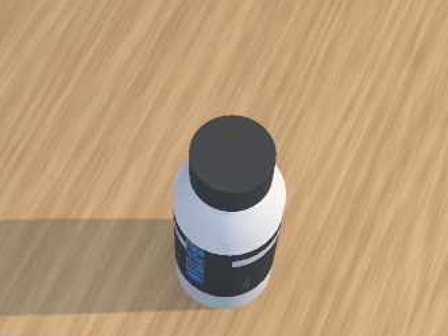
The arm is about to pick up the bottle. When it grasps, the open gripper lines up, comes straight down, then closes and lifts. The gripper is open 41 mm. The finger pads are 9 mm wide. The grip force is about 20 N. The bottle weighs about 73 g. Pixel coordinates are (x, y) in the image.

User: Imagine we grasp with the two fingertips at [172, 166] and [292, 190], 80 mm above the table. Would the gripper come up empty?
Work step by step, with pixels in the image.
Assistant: Way in: clear.
The fingers overlap it by 18 mm from their tips.
Width at the pads: 27 mm
Once gripped, the pads press on it head-on.
Weight: about 73 g
Center of mass: [227, 220], 0 mm horizontally from the middle of where it's gripped
The pads can hold that.
Answer: No
